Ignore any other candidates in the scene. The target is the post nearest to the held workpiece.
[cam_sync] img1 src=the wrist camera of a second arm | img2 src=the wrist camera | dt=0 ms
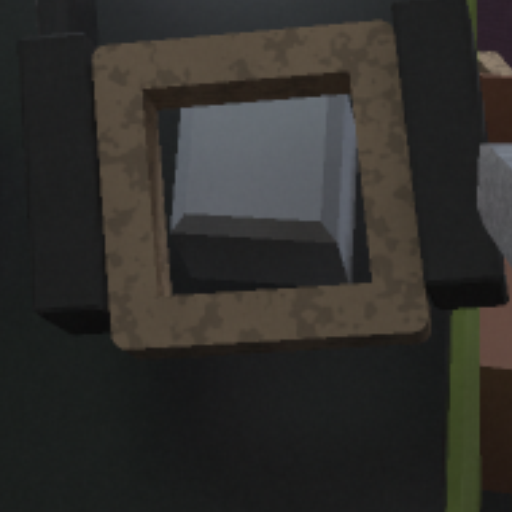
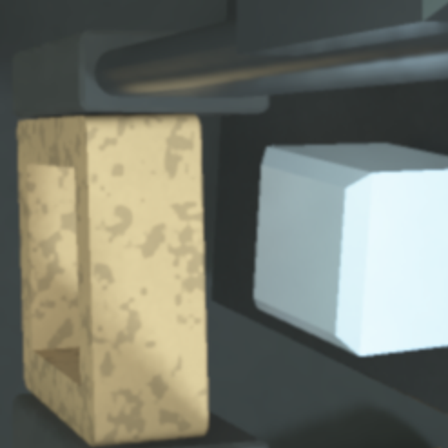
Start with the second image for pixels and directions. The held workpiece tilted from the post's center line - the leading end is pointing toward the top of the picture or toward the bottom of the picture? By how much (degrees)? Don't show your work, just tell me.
1° down

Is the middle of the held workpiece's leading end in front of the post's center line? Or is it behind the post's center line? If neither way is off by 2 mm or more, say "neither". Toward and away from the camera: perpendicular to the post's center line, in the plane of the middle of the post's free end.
behind

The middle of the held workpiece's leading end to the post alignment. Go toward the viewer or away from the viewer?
toward

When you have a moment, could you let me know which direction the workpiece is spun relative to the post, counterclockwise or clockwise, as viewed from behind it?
Counterclockwise

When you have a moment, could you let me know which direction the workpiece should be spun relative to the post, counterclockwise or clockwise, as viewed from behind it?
Clockwise

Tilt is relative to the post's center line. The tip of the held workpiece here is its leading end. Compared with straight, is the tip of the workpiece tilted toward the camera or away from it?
The tip is tilted 10° toward the camera.

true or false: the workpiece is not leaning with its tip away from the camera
true

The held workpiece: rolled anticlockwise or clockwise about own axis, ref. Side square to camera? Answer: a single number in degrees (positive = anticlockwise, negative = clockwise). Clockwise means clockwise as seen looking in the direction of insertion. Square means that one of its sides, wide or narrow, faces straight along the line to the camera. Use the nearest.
-7
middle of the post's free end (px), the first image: (256, 153)
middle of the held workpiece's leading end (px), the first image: (264, 201)
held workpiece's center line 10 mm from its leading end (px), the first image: (256, 187)
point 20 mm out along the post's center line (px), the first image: (236, 95)
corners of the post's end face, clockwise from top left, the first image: (195, 88), (327, 93), (320, 221), (184, 213)
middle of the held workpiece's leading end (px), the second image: (154, 260)
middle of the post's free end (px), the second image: (297, 246)
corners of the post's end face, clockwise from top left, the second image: (261, 165), (345, 188), (335, 335), (253, 298)
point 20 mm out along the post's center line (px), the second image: (149, 257)
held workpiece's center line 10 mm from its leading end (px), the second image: (75, 265)
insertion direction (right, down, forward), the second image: [0.90, -0.02, 0.44]
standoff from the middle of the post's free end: 13 mm
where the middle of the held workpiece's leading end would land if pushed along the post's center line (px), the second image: (246, 253)
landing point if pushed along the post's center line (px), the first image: (277, 236)
